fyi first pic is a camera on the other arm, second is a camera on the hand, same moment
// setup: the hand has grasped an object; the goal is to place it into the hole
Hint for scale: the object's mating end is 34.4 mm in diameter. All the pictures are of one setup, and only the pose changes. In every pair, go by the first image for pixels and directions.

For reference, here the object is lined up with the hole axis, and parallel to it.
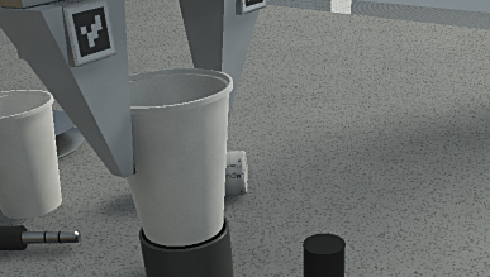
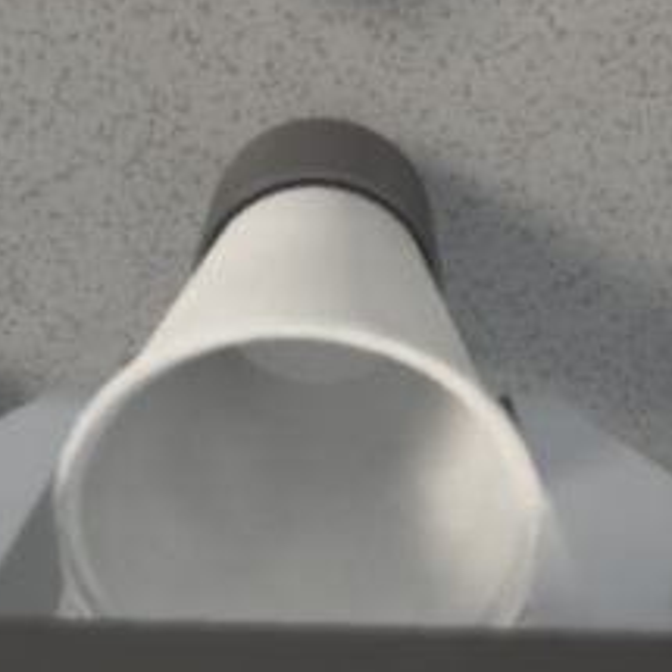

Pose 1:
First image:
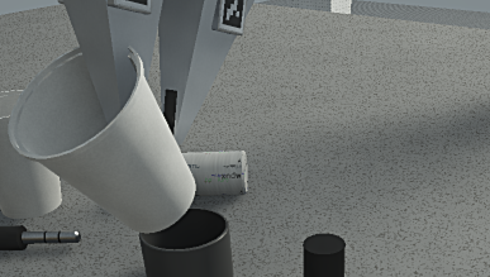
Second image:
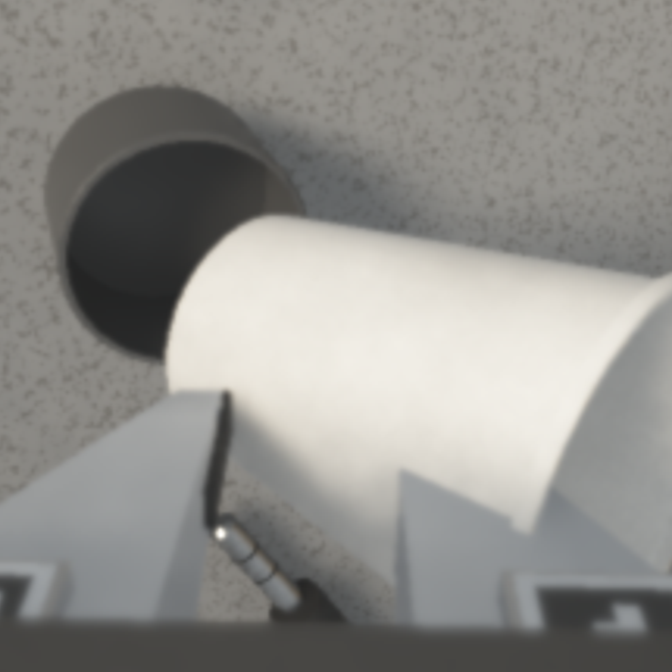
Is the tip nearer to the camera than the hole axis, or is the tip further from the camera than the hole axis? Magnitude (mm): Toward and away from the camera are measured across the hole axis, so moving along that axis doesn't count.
Nearer, 0.5 mm
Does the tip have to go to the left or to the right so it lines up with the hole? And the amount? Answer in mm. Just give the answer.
Right, 8.9 mm
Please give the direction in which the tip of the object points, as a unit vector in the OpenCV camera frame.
[0.37, 0.47, 0.80]

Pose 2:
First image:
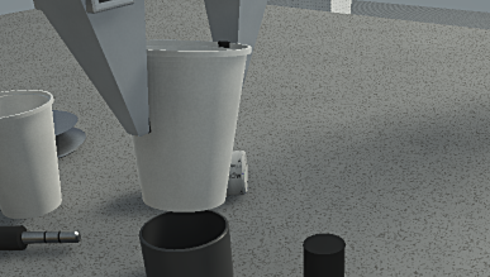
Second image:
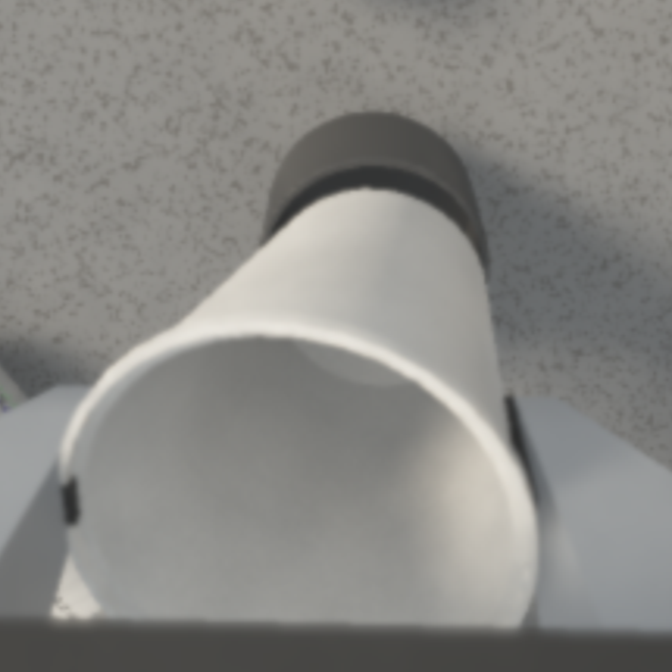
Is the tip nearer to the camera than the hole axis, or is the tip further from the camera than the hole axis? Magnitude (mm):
Nearer, 1.9 mm
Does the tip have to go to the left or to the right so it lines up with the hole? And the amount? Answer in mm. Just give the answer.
Left, 1.9 mm
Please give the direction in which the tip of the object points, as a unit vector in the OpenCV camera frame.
[-0.03, 0.91, 0.42]

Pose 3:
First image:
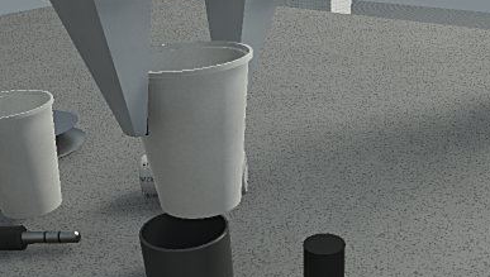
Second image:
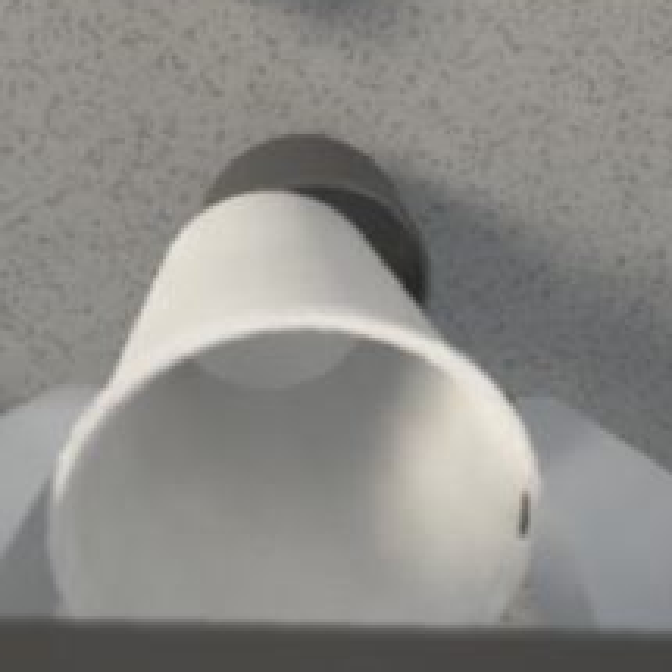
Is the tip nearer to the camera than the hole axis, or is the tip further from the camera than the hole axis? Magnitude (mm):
Further, 3.4 mm
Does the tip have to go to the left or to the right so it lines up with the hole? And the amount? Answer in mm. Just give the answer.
Left, 8.9 mm
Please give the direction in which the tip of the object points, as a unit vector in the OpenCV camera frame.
[0.07, 0.85, 0.52]
